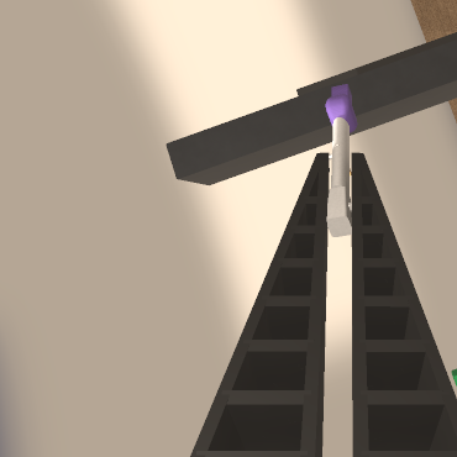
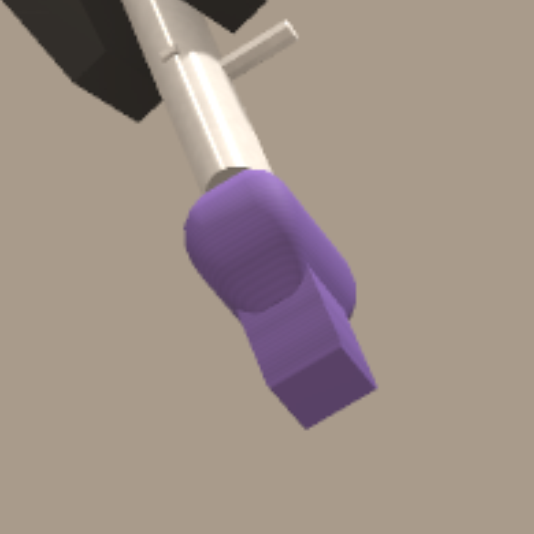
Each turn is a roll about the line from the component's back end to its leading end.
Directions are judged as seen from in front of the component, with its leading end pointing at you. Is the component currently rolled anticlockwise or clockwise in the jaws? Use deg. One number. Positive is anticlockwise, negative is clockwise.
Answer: -15.2

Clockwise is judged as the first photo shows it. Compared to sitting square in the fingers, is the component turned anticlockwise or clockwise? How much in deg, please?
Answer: 15.2° anticlockwise

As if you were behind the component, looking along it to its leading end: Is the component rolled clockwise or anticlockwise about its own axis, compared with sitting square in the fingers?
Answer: anticlockwise
